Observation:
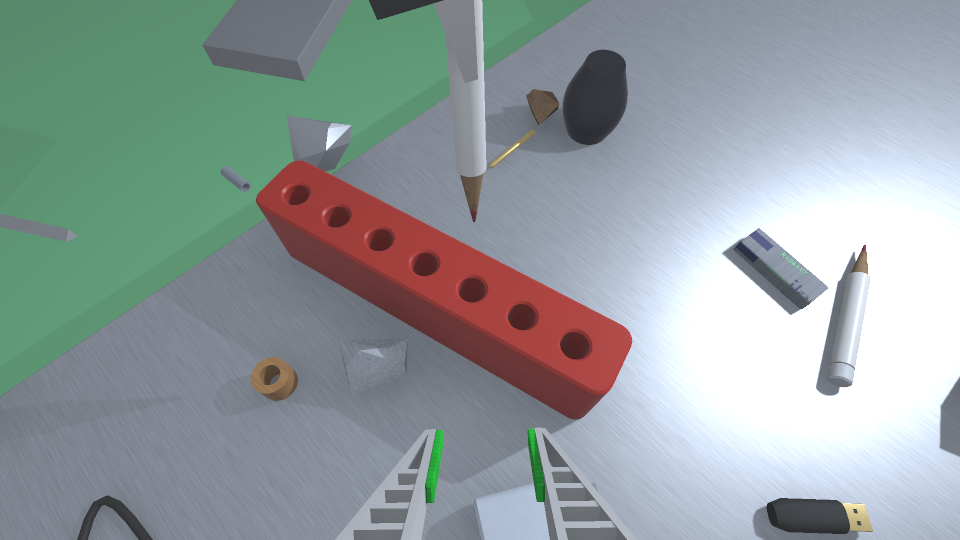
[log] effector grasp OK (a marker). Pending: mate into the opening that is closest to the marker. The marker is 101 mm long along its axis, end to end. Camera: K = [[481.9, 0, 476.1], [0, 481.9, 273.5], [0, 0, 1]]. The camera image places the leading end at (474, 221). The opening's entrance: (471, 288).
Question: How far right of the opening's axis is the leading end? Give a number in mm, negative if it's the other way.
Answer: 0.7

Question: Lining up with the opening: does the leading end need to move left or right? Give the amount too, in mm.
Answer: 0.7 mm left

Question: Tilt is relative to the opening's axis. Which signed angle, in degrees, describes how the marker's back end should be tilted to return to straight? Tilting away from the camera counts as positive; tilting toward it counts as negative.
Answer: -13.0°

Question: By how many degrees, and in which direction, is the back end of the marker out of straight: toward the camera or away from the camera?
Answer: 13.0°, away from the camera

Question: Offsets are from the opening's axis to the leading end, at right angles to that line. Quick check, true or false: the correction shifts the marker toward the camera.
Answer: True

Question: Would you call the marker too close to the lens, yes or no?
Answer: No

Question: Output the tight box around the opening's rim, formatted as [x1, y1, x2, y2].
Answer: [458, 276, 485, 301]

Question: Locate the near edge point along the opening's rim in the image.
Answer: (471, 301)

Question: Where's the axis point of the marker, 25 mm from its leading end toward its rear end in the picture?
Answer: (471, 171)

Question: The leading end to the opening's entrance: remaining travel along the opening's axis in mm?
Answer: 45.1 mm

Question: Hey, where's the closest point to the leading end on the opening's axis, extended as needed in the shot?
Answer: (472, 239)

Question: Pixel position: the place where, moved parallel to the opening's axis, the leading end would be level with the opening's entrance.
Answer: (473, 272)
